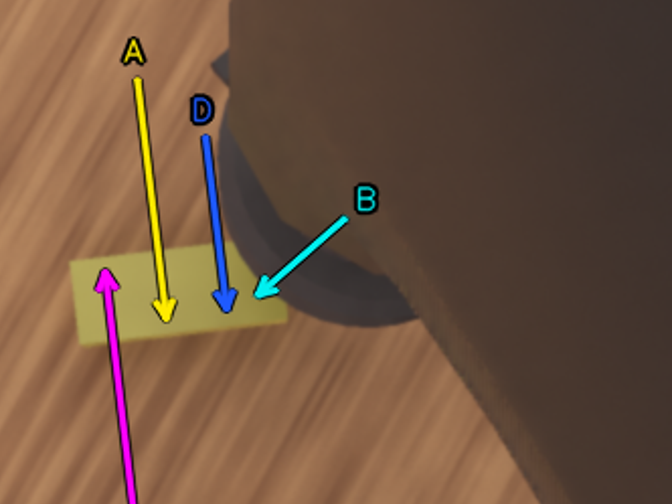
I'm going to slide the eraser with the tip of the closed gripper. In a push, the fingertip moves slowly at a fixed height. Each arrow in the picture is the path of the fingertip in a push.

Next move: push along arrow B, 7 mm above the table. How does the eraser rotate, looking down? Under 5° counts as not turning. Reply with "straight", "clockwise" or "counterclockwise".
clockwise
